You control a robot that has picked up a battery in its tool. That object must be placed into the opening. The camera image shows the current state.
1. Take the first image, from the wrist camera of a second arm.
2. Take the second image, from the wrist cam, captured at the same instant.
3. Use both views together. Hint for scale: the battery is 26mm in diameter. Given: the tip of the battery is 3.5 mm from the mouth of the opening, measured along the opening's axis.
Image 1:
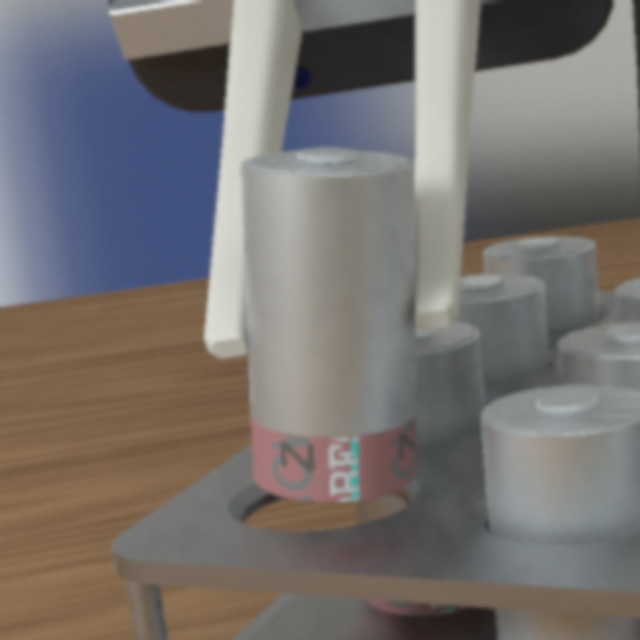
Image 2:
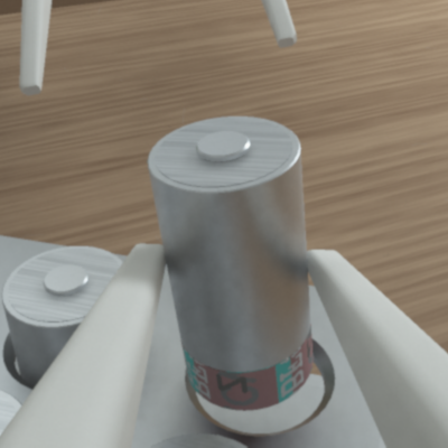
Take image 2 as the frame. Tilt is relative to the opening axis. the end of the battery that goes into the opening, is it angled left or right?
right
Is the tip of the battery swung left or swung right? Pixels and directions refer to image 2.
It's swung right.
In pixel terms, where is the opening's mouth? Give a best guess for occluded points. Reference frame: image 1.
(324, 496)
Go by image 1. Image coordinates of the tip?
(335, 475)
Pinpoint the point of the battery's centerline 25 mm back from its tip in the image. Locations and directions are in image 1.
(331, 323)
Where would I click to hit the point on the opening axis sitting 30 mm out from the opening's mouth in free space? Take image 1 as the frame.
(303, 314)
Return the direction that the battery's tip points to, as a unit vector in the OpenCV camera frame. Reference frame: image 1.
[-0.01, 0.94, 0.35]
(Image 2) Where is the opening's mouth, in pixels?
(259, 373)
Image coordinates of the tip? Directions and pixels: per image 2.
(249, 361)
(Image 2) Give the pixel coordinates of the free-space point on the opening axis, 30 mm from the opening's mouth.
(260, 259)
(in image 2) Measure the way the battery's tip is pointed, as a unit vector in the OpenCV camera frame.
[0.09, 0.85, 0.52]
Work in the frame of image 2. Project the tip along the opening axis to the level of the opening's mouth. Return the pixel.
(249, 373)
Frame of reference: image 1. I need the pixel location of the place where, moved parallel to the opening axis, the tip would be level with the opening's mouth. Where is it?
(337, 496)
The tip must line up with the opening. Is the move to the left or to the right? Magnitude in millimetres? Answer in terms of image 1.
2.0 mm left
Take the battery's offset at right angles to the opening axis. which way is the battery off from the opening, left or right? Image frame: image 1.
right
